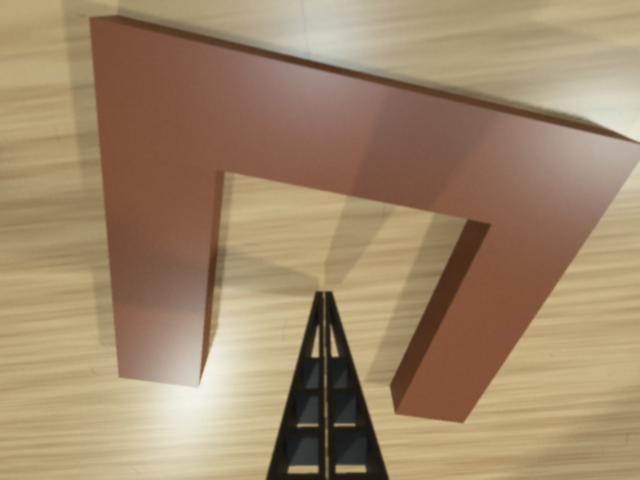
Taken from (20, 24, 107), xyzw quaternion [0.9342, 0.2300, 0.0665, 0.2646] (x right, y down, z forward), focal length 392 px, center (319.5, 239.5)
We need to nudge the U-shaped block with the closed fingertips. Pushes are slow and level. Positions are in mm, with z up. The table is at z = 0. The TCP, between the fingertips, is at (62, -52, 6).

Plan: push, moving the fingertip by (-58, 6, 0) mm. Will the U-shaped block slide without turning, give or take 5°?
No.

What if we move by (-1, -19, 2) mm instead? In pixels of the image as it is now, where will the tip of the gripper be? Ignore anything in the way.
(297, 340)

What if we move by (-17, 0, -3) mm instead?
(277, 275)

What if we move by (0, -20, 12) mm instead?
(296, 364)

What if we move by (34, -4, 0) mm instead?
(401, 342)
